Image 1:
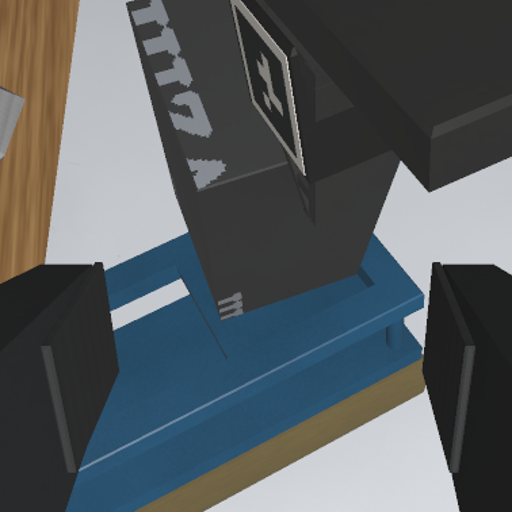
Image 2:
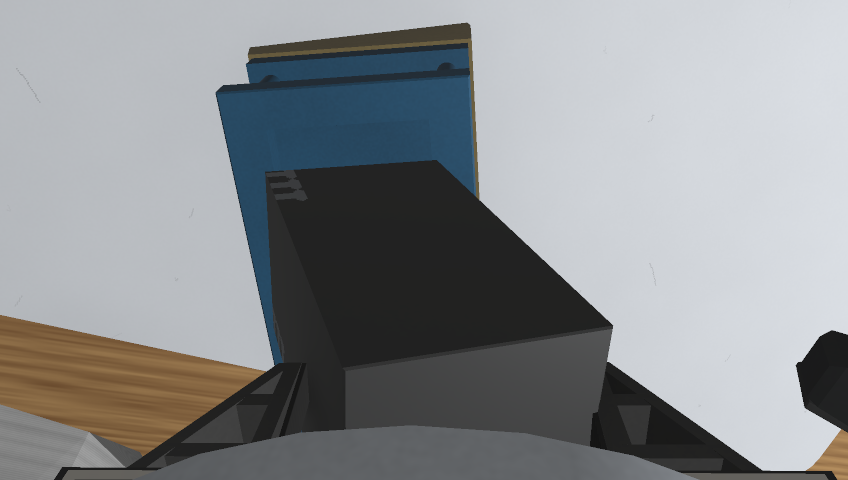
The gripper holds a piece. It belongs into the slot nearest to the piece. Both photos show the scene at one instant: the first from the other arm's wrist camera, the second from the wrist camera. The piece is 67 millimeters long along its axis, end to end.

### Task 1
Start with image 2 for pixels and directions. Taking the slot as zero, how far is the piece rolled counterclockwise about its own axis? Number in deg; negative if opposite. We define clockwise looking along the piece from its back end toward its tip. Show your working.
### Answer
Across its tip, its midline runs from (269, 253) to (432, 236)
Matched to the slot, that would run from (270, 262) to (432, 226)
So it's rolled about 7° clockwise
So: -7
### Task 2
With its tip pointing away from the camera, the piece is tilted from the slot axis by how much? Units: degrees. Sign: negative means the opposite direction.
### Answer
8
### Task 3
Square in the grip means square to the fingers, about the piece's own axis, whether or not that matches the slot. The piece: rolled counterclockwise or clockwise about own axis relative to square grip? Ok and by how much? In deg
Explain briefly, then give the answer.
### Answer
Across its tip, its midline runs from (269, 253) to (432, 236)
Square in the fingers, that would run from (269, 259) to (432, 230)
So it's rolled about 5° clockwise
So: Clockwise, 5°
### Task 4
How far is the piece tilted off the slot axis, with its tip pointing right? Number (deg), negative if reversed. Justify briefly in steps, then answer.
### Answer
Tip at (353, 244)
50 mm back along its center line: (433, 384)
If it were straight, that would be at (309, 403)
The difference has a component of 112.9 px right
At about 6.77 px/mm, that's 112.9 / 6.77 = 16.7 mm
Its back end leans asin(16.7 / 50) = 20° that way, so its tip points left
So: -20
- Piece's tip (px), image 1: (265, 234)
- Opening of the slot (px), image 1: (283, 268)
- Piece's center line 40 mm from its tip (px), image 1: (266, 151)
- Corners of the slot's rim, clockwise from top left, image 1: (197, 254), (310, 201), (375, 284), (251, 346)
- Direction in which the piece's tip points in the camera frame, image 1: [-0.06, 0.28, 0.96]
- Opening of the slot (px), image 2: (356, 199)
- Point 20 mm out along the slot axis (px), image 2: (344, 240)
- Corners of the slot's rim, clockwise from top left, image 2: (266, 129), (428, 119), (440, 263), (292, 271)
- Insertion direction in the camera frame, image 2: [0.04, -0.46, 0.89]
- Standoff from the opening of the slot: 16.4 mm
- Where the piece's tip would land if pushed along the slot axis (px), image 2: (363, 210)
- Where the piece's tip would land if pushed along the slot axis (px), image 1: (275, 276)
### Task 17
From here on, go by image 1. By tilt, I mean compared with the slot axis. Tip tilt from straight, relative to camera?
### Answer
20° away from the camera.
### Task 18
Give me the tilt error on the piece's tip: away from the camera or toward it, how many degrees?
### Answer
Away from the camera, 20°
